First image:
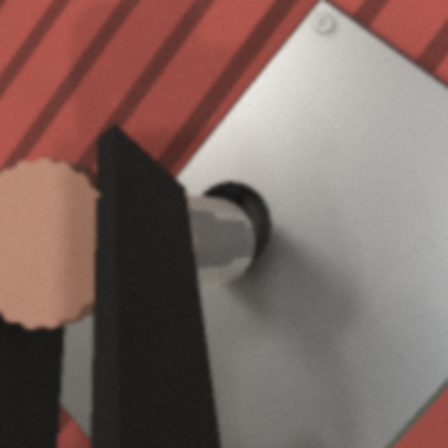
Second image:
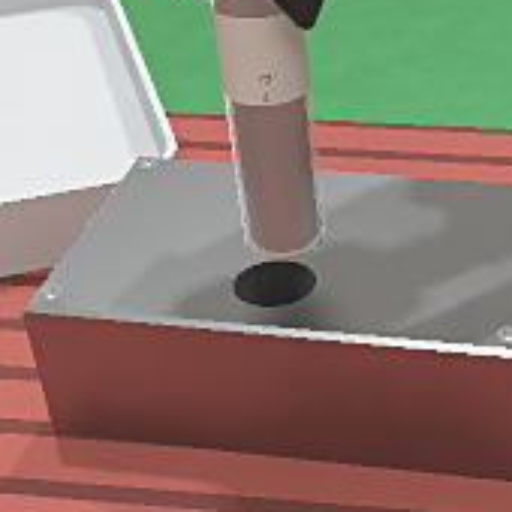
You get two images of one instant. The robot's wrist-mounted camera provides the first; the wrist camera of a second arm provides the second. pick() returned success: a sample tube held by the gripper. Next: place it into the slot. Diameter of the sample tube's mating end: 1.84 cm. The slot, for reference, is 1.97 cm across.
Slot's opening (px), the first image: [230, 223]
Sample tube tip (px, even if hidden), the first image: [215, 240]
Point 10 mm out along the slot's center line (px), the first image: [217, 222]
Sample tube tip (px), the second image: [285, 239]
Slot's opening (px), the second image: [274, 283]
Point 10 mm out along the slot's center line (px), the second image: [269, 247]
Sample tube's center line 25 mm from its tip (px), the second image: [274, 142]
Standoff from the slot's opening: 11 mm
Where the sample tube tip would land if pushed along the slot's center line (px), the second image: [290, 278]
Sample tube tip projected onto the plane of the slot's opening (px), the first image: [230, 240]

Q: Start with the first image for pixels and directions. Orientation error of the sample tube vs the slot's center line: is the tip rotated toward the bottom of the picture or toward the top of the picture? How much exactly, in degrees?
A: 0°

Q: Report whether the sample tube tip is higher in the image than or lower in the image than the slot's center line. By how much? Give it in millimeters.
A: Lower, 4 mm

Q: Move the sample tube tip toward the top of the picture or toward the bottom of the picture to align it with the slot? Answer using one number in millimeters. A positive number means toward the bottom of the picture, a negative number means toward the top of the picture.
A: -4
